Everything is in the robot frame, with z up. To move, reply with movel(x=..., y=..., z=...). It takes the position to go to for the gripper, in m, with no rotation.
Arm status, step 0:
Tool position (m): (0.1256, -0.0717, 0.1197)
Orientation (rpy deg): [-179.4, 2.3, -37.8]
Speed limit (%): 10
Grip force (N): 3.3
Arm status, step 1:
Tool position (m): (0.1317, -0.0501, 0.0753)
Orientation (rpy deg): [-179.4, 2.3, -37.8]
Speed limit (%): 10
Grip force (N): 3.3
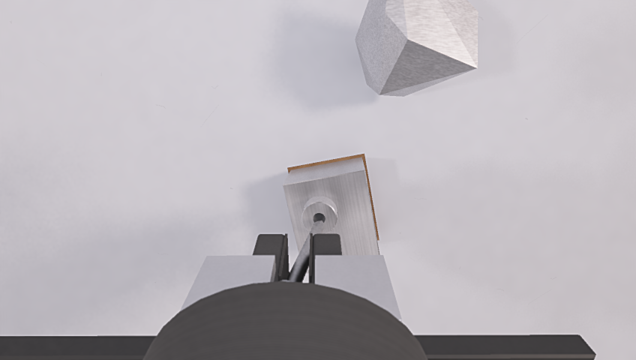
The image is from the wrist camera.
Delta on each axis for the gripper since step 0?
(0.0061, 0.0216, -0.0444)
